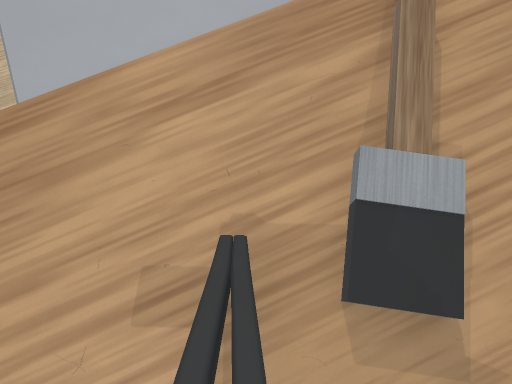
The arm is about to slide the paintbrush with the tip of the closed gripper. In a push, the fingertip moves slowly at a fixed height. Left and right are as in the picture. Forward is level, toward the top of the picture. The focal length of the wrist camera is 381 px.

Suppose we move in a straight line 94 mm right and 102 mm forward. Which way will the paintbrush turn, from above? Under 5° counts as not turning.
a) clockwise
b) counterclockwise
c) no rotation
a

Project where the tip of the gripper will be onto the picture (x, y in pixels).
[418, 47]

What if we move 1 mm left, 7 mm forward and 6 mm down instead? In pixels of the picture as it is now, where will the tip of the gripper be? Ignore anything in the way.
[232, 232]

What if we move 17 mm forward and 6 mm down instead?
[234, 212]

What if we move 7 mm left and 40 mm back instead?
[215, 343]
